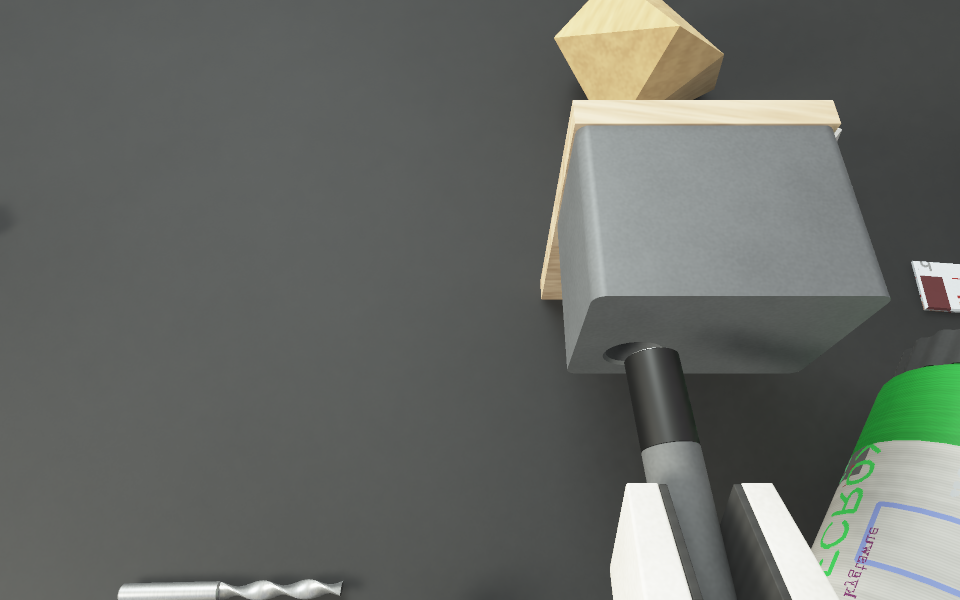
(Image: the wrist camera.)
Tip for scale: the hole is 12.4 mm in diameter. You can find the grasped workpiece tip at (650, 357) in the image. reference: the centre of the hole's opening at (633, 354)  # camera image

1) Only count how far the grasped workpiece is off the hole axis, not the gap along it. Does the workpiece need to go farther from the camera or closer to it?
Farther from the camera, by 18.3 mm.
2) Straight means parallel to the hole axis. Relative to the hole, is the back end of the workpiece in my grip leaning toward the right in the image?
Yes
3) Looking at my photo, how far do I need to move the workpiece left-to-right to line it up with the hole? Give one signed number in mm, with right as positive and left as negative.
-3.4 mm
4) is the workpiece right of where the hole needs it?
yes
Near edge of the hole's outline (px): (631, 343)
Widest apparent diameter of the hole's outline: 55 px
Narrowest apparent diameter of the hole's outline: 20 px
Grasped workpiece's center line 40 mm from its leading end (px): (698, 581)
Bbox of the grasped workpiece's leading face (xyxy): [624, 346, 677, 367]
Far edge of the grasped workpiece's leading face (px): (651, 366)
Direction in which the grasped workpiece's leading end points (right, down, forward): [-0.06, -0.87, 0.48]
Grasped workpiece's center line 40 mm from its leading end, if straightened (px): (681, 582)
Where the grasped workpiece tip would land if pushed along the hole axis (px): (645, 319)
